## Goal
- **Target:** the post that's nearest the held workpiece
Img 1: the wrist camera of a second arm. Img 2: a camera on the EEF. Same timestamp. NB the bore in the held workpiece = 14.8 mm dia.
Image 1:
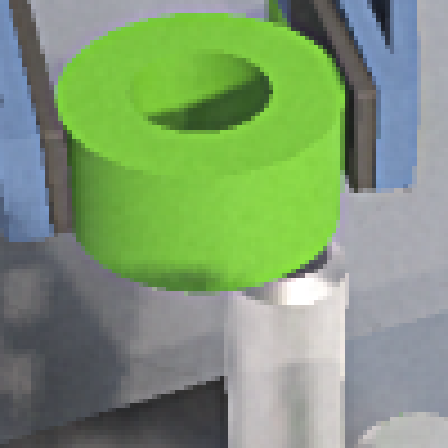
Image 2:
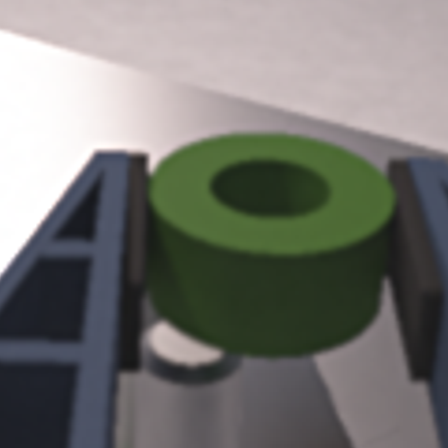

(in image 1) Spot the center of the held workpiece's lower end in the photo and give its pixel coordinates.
(205, 206)
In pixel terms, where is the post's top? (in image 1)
(285, 250)
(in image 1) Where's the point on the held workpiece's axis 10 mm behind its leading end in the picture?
(202, 129)
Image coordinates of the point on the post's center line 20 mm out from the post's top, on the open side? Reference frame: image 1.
(285, 100)
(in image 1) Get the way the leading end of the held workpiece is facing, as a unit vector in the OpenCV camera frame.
[-0.02, 0.68, 0.73]
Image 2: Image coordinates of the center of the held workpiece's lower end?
(263, 290)
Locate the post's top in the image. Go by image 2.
(189, 339)
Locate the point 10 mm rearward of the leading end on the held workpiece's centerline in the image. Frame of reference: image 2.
(267, 222)
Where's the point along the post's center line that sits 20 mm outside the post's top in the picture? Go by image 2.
(194, 205)
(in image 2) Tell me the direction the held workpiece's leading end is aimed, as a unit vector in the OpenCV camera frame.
[0.00, 0.88, 0.47]
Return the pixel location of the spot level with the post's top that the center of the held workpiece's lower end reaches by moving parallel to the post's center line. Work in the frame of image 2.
(259, 340)
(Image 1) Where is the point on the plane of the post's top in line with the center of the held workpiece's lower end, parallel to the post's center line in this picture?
(207, 263)
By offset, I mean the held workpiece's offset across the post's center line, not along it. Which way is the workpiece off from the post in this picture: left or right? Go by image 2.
right
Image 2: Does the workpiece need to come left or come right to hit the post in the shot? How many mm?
Left, 9 mm
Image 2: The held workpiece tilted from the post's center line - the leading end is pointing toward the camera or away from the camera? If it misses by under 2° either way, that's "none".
none
